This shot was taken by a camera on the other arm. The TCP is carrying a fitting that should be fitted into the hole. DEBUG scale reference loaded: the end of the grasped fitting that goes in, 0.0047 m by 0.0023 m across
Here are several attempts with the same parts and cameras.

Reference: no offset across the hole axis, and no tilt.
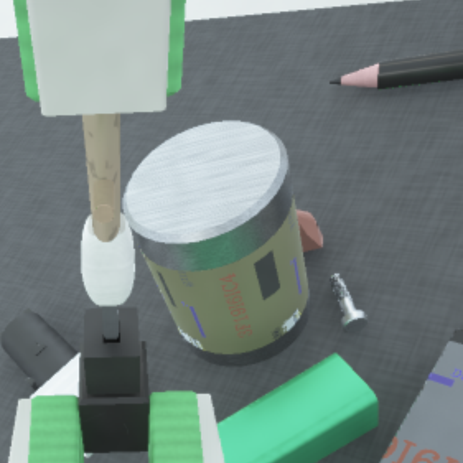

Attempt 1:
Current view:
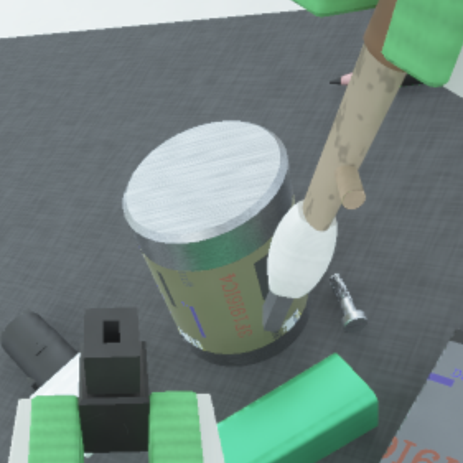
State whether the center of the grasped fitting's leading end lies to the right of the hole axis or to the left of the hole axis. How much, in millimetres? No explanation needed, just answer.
23.8 mm right
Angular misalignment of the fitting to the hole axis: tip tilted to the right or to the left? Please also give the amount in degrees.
8 degrees left
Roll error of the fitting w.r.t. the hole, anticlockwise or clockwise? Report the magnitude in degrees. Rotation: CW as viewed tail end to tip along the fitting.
7 degrees clockwise

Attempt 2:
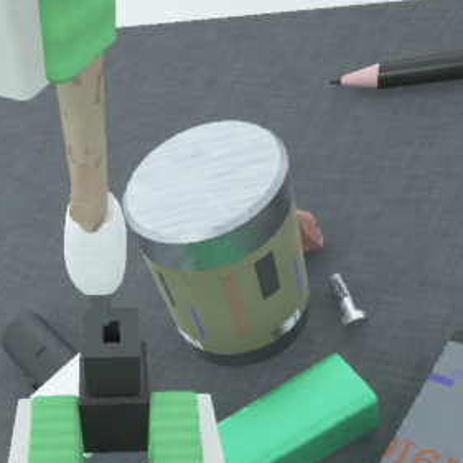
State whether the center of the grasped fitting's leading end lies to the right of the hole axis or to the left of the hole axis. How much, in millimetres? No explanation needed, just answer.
1.2 mm left
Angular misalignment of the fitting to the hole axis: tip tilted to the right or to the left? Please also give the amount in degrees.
1 degree right
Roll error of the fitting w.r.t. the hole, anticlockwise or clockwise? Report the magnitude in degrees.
2 degrees clockwise
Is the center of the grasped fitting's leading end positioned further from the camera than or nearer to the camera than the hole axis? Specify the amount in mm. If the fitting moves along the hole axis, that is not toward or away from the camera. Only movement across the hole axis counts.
4.7 mm nearer

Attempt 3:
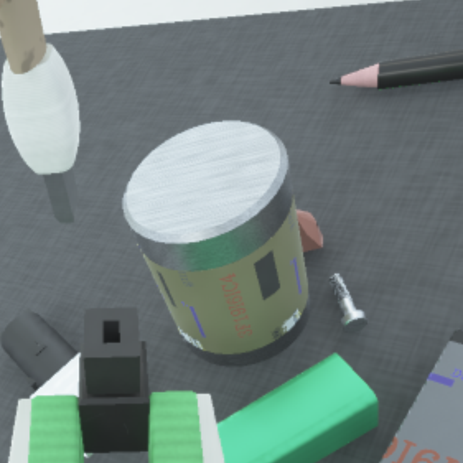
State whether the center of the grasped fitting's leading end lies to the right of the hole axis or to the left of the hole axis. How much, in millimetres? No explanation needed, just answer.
4.7 mm left
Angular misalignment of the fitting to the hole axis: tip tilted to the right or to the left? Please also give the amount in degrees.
7 degrees right
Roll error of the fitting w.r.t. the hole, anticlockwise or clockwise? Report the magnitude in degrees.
7 degrees clockwise
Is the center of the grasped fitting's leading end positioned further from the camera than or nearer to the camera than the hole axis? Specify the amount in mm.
0.8 mm further
